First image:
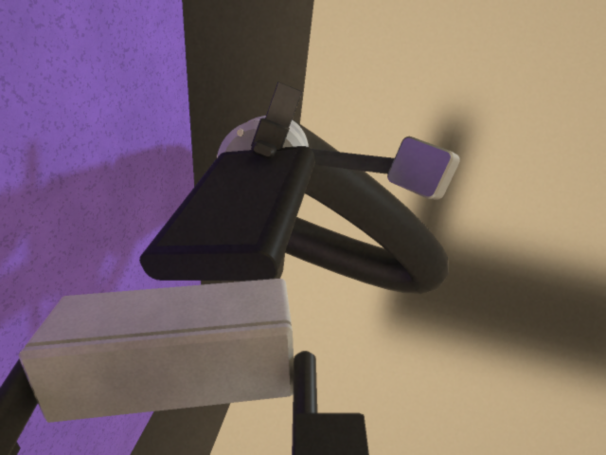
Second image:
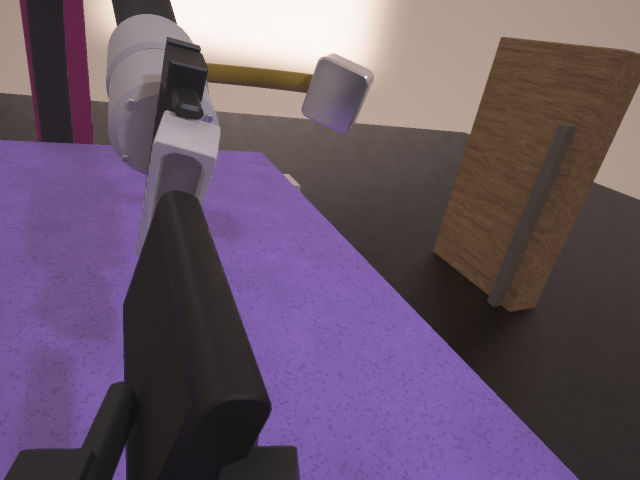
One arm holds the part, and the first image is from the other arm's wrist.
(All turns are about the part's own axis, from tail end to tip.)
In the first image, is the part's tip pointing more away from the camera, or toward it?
Toward
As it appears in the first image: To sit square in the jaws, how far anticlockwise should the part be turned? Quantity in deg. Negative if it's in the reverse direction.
-29
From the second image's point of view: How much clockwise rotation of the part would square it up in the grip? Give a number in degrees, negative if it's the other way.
-29
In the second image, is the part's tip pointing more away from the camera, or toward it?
Away
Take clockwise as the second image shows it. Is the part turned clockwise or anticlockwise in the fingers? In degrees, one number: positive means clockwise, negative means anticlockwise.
+29
